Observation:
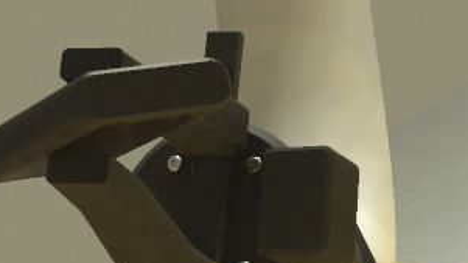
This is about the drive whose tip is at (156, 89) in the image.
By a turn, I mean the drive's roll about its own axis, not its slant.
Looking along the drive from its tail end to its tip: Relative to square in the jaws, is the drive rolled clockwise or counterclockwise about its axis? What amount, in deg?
clockwise, 20°
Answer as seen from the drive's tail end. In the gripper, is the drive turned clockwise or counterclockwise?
clockwise
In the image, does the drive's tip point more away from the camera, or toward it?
toward
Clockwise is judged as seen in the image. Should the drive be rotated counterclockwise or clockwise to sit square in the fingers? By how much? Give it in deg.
clockwise, 20°
